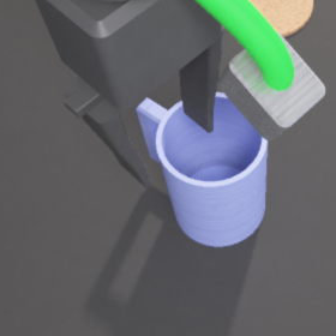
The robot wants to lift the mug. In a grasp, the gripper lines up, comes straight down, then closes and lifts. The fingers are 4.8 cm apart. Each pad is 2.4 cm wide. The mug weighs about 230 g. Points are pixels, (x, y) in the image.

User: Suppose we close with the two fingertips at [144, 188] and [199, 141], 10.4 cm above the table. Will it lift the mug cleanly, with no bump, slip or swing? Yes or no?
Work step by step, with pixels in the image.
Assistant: Way in: clear.
Between the pads: nothing. They close 0.3 cm short of it.
Answer: No
